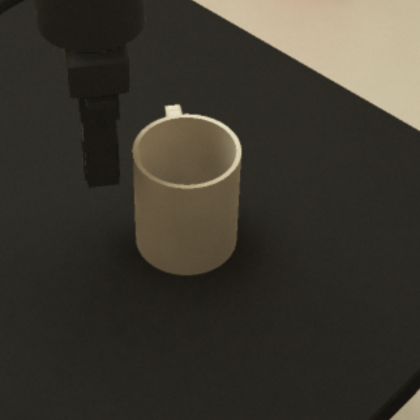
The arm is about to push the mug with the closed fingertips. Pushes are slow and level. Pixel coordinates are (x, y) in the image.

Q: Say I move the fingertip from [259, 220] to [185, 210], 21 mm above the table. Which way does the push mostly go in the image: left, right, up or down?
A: left

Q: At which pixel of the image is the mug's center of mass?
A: [185, 195]

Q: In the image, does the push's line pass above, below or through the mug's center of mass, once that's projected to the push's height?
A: Through it

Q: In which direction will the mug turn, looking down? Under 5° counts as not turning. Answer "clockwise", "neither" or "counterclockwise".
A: neither
